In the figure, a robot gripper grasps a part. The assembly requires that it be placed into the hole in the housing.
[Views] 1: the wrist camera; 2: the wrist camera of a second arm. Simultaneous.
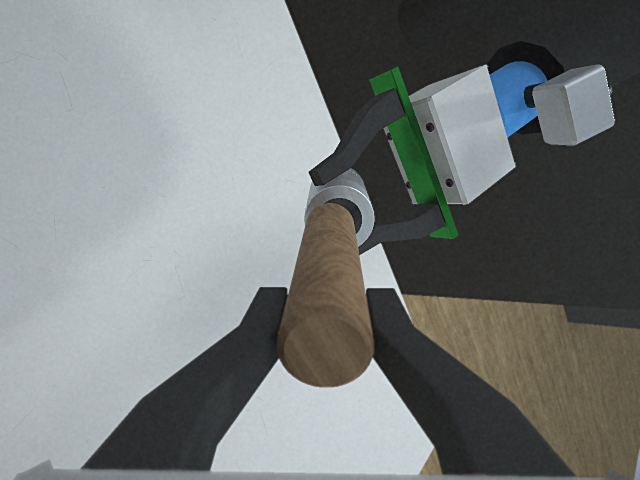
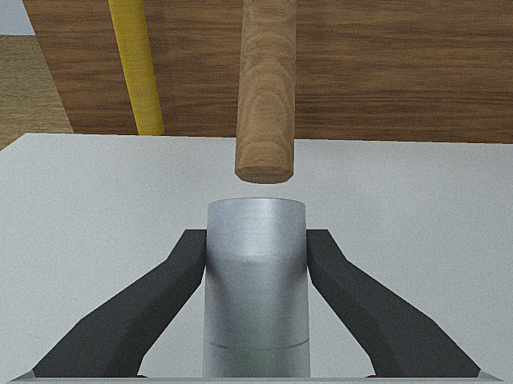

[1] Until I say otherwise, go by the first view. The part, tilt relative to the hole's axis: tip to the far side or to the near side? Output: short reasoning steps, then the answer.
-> If it were straight, the part would be seen about 19° from end-on
It's seen about 17° from end-on
Its rear end leans 19 - 17 = 2° to the near side, so its tip points to the far side
Final answer: far side
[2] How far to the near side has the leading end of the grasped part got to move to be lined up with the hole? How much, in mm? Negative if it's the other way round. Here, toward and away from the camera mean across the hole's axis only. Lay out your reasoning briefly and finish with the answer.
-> The first view: tip at (329, 225), hole at (339, 220)
The second view: tip at (263, 178), hole at (256, 205)
Let g be the gap along the axis, d the offset away from the first view's camera, and s the offset to the right in the first view
s ≈ -4.6 mm
In the first view it looks 2.3 mm out along the axis: 0.31 g + 0.95 d + 0.04 s = 2.3
In the second view it looks 10.4 mm out along the axis: 0.99 g - 0.06 d + 0.14 s = 10.4
Solving: g = 11.1 mm, d = -1.0 mm
Final answer: -1.0
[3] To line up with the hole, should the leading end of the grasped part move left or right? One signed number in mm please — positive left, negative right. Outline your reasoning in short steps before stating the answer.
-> Tip at (329, 225), hole at (339, 220)
Gap along the axis ≈ 11.2 mm
Pushed straight in, it lands at (330, 218)
Its miss has a component of 9.1 px left
Scale that way ≈ 1.99 px/mm
Offset = 9.1 / 1.99 = 4.6 mm
Final answer: -4.6
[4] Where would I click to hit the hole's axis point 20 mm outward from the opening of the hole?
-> (340, 234)
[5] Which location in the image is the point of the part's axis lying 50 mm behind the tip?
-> (328, 267)
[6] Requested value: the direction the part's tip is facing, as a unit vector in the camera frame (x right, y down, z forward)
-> [0.04, -0.33, 0.94]
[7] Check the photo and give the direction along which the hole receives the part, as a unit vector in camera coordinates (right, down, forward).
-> [0.03, -0.36, 0.93]
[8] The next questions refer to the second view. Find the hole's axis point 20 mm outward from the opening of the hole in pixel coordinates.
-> (256, 153)
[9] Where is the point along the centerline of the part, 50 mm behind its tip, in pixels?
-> (267, 62)
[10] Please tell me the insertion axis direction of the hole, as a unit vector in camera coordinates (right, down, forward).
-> [0.00, 0.98, -0.20]
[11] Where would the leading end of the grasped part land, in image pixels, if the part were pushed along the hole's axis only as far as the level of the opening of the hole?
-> (263, 207)
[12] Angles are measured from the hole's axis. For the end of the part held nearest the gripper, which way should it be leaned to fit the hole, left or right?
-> left
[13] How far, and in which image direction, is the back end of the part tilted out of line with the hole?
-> 2° to the right
